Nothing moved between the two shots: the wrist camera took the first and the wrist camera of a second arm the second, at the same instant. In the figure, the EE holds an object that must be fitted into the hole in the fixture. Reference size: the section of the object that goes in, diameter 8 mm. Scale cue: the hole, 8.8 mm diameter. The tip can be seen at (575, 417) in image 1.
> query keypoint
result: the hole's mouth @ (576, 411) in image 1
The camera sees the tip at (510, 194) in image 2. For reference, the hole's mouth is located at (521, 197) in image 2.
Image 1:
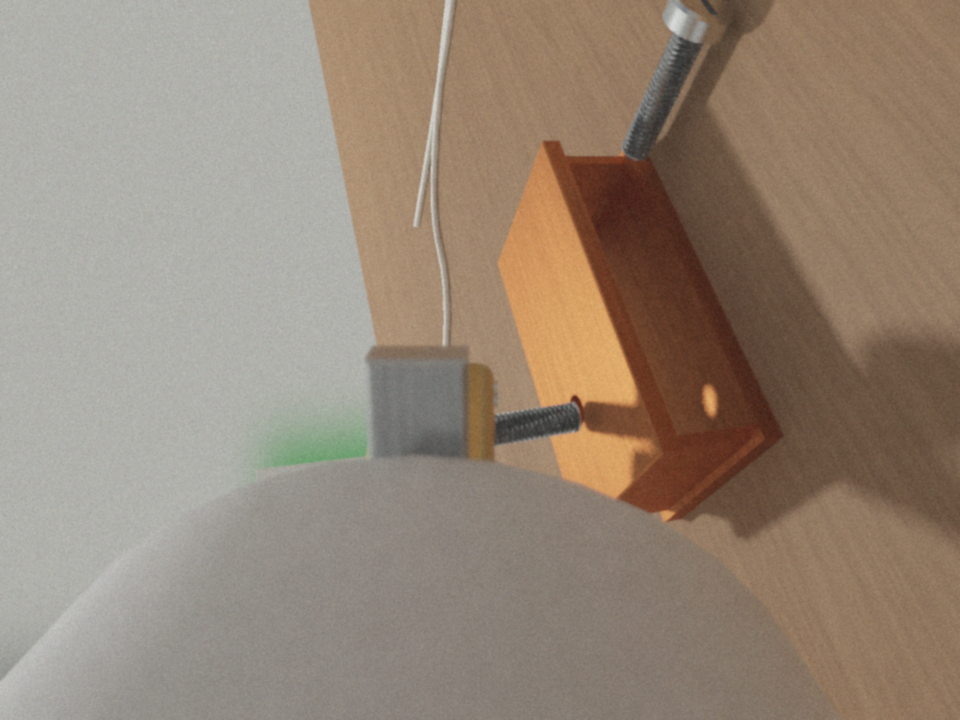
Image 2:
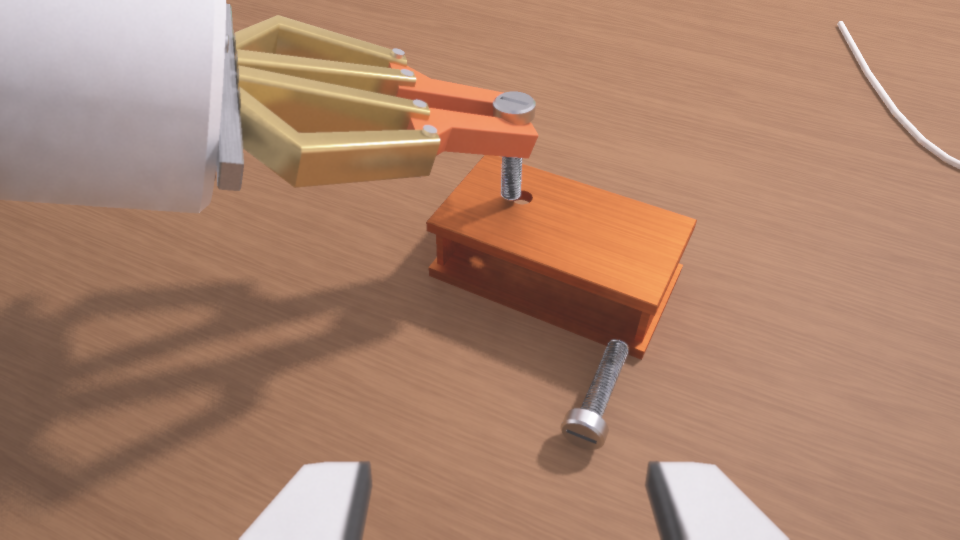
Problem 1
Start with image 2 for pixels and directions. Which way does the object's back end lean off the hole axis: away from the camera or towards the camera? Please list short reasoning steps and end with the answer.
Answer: If it were straight, the object would be seen about 51° from end-on
It's seen about 53° from end-on
Its back end leans 53 - 51 = 2° away from the camera, so its tip points towards the camera
Final answer: away

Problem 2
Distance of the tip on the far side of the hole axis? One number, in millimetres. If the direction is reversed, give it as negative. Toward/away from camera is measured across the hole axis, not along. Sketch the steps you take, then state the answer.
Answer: Image 2: tip at (510, 194), hole at (521, 197)
Image 1: tip at (575, 417), hole at (576, 411)
Let g be the gap along the axis, d the offset away from image 2's camera, and s the offset to the right in image 2
s ≈ -4.5 mm
In image 2 it looks 0.6 mm out along the axis: 0.77 g + 0.64 d + 0.01 s = 0.6
In image 1 it looks 1.4 mm across the axis (down is positive): 0.75 d - 0.66 s = 1.4
Solving: g = 2.6 mm, d = -2.1 mm
Final answer: -2.1

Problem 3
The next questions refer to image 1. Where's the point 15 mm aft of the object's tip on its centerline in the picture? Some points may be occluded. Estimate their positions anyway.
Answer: (519, 426)

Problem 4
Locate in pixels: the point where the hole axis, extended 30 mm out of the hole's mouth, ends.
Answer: (464, 423)

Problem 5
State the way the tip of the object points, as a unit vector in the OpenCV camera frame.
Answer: [0.95, -0.13, 0.29]

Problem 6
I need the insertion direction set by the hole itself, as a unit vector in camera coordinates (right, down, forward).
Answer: [0.95, -0.08, 0.30]

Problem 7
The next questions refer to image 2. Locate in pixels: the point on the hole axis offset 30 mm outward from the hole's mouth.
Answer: (526, 134)

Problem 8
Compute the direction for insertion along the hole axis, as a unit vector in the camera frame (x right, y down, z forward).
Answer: [-0.01, 0.70, 0.71]

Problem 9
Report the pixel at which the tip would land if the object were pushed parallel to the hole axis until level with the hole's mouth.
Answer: (510, 199)

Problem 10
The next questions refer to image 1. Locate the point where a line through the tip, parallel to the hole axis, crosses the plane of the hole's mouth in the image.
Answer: (584, 416)

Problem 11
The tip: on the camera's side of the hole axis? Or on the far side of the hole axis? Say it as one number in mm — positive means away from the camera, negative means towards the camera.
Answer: -4.7

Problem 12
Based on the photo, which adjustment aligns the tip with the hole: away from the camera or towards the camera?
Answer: away
